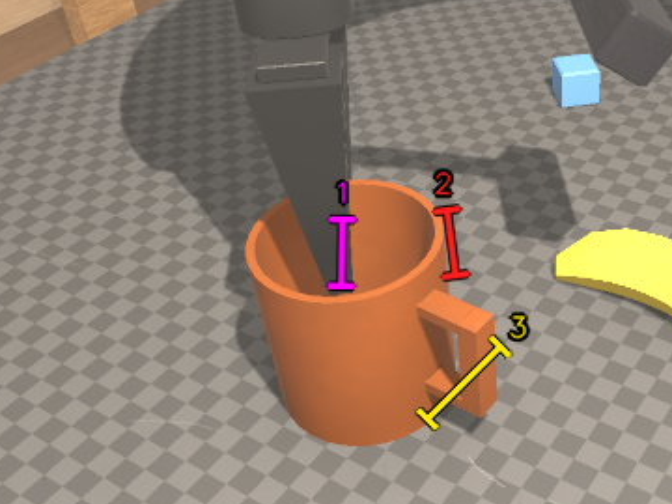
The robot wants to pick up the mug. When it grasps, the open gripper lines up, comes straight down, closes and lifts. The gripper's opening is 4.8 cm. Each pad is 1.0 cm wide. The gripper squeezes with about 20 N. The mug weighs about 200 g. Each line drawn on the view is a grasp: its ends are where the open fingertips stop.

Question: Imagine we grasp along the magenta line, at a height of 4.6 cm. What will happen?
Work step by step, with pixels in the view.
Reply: Open fingertips: [342, 219] and [341, 286]
Way in: clear.
The fingers overlap it by 3.7 cm from their tips.
Width at the pads: 0.5 cm
Once gripped, the pads press on it about 5° from head-on.
Weight: about 200 g
Center of mass: [370, 327], 4.2 cm horizontally from the middle of where it's gripped
The pads can hold that.
Answer: It's held firmly, and lifts cleanly.
